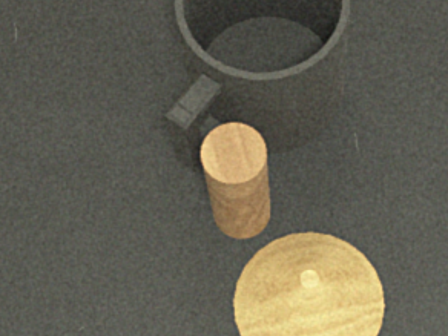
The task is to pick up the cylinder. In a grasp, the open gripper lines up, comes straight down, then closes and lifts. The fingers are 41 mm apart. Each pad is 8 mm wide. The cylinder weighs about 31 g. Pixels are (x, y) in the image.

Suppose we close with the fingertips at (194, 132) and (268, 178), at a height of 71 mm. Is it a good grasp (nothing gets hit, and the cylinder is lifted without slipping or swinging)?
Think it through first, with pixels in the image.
Way in: clear.
The fingers overlap it by 5 mm from their tips.
Width at the pads: 28 mm
Once gripped, the pads press on it head-on.
Weight: about 31 g
Center of mass: (238, 184), 1 mm horizontally from the middle of where it's gripped
The pads can hold that.
Answer: Yes.
